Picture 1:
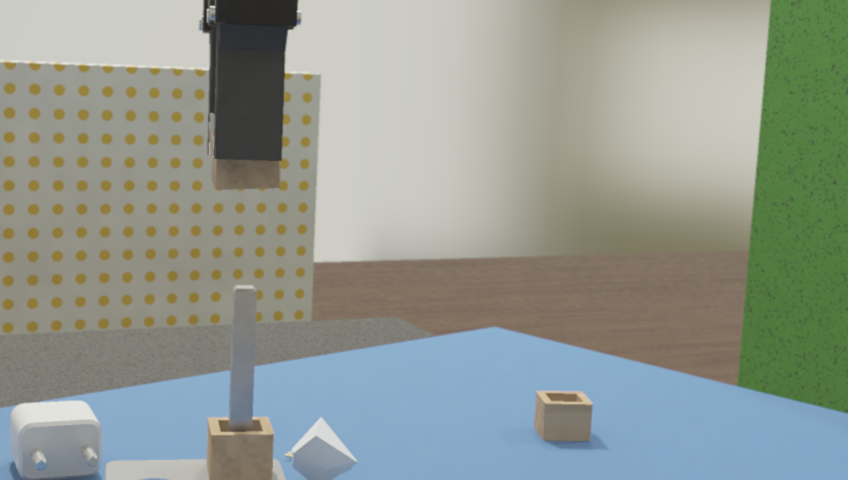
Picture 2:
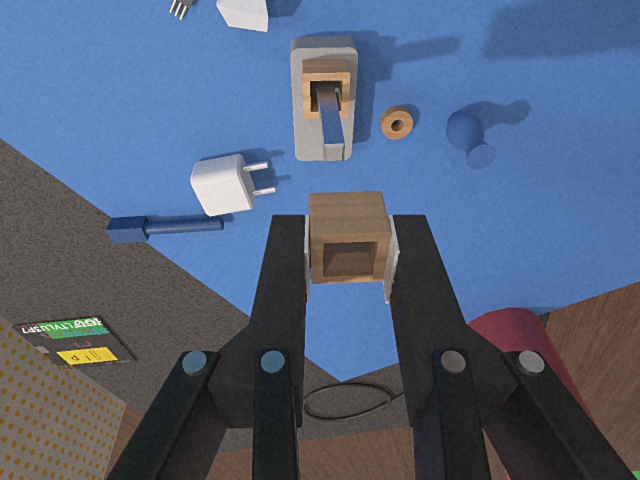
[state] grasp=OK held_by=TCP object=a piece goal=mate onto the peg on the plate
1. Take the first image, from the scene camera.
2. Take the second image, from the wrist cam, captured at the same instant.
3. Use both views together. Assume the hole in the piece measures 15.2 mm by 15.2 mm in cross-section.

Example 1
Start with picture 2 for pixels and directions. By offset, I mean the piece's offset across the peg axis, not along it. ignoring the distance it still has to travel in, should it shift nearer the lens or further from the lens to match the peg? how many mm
nearer the lens, 0.8 mm
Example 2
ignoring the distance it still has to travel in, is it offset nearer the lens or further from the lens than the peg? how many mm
further from the lens, 0.8 mm
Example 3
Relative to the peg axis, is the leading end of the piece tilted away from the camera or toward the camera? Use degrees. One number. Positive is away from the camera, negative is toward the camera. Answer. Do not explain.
-3
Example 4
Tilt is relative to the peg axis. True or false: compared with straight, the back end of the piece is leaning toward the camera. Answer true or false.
false
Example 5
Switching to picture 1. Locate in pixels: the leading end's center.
(245, 185)
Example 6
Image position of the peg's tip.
(244, 286)
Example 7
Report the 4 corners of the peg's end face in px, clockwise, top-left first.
(236, 285), (252, 285), (253, 288), (237, 288)
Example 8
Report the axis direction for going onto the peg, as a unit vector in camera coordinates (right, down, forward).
[-0.05, 0.99, 0.14]
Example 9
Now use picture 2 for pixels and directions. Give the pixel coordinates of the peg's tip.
(334, 154)
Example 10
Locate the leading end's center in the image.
(343, 217)
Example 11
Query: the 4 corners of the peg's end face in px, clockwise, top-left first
(327, 147), (342, 147), (341, 160), (326, 161)
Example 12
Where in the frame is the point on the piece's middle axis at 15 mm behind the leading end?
(348, 253)
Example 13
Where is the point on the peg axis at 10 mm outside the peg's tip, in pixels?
(336, 169)
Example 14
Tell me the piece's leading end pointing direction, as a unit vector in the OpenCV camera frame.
[-0.05, -0.73, 0.68]
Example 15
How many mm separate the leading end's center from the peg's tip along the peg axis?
36.3 mm
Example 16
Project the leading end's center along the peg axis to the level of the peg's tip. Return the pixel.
(334, 156)
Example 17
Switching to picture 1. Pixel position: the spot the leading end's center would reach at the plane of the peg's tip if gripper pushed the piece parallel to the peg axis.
(242, 286)
